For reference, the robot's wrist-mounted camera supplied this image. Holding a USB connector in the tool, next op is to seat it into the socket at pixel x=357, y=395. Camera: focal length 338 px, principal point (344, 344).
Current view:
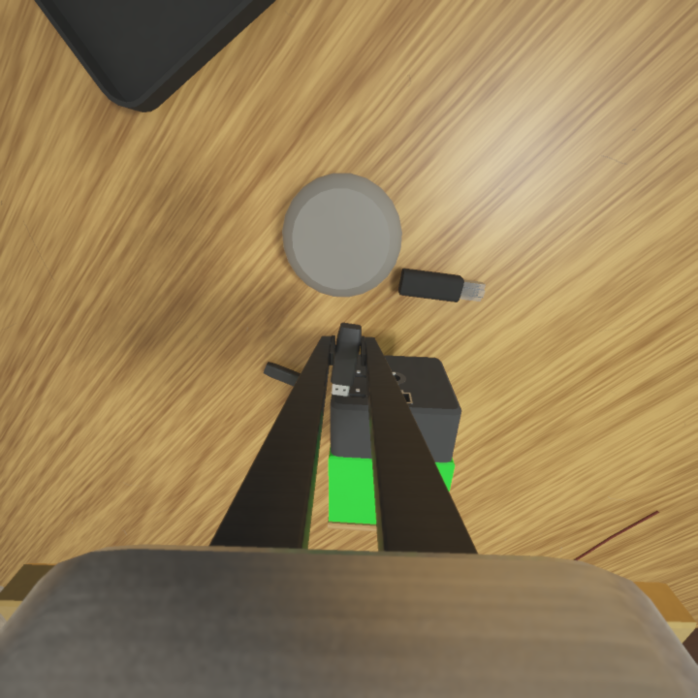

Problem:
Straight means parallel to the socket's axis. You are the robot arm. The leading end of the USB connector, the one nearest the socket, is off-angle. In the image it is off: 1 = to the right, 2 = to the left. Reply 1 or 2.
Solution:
2
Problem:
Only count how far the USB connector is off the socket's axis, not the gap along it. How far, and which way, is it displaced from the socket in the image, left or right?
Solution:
9 mm left
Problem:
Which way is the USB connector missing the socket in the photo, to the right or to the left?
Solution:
It's missing it to the left.
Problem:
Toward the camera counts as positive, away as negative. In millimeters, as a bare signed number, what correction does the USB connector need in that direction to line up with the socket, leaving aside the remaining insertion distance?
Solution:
-2
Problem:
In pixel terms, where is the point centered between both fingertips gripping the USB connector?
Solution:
(348, 341)
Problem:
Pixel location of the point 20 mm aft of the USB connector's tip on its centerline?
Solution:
(345, 357)
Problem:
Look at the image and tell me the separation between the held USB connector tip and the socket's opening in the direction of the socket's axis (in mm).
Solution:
2
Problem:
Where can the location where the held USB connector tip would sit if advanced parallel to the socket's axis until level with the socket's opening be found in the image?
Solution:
(339, 397)
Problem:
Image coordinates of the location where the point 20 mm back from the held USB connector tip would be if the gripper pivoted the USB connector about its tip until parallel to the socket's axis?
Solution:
(340, 357)
